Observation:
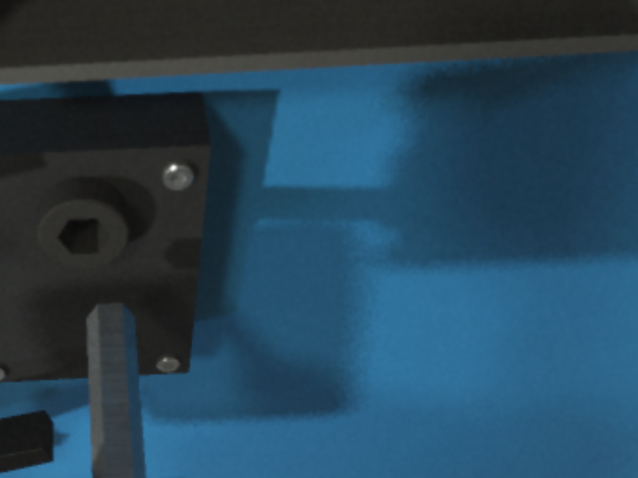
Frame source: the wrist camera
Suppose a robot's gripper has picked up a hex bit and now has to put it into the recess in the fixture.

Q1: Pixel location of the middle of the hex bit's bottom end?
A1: [110, 315]

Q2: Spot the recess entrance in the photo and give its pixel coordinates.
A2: [83, 236]

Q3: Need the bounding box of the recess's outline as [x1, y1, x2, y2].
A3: [58, 218, 109, 254]

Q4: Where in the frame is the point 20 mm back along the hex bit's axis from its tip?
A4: [115, 402]

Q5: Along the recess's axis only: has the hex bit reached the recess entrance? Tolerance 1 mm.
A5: No

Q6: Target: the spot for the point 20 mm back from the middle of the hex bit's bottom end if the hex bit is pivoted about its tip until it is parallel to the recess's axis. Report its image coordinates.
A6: [115, 402]

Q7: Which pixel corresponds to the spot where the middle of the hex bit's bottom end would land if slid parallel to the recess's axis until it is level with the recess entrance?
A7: [108, 276]

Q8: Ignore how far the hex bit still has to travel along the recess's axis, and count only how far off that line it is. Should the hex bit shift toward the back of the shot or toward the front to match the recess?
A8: Toward the front
